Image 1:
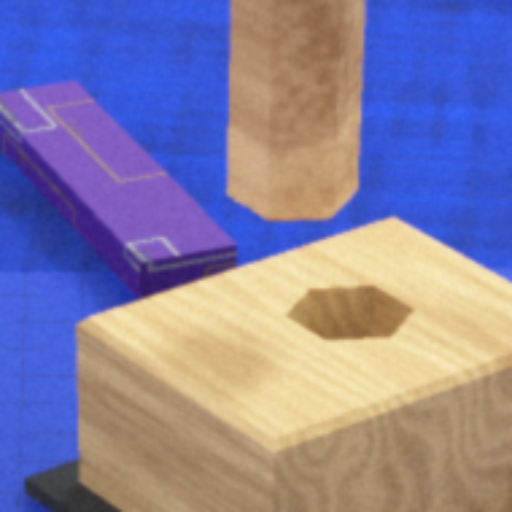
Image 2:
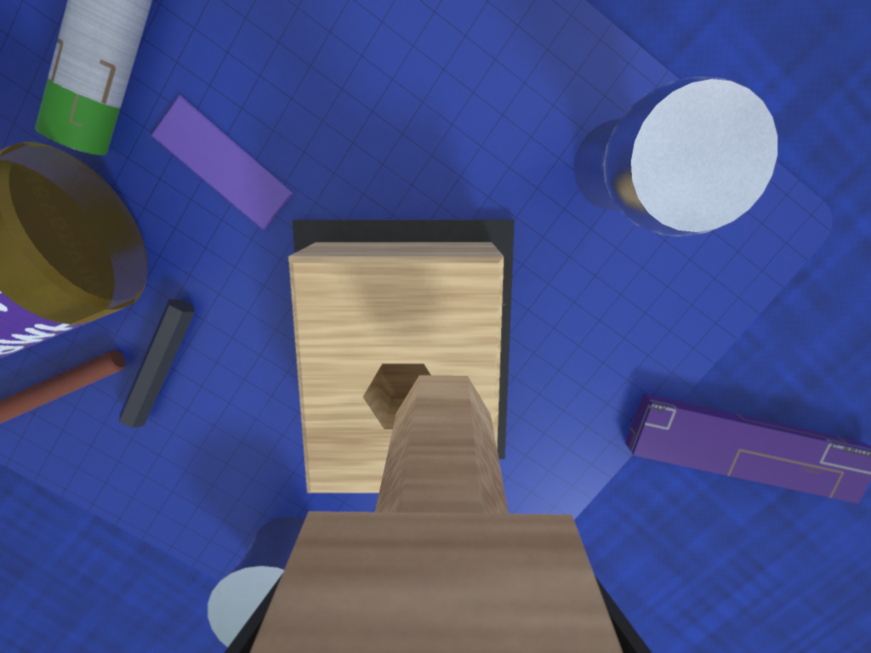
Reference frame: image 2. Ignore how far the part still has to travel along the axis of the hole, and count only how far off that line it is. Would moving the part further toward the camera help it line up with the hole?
No
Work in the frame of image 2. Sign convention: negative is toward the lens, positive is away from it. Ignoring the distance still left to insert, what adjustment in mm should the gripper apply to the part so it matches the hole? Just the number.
5.5
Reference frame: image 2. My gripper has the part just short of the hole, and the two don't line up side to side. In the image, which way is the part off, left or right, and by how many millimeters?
Right, 11.0 mm
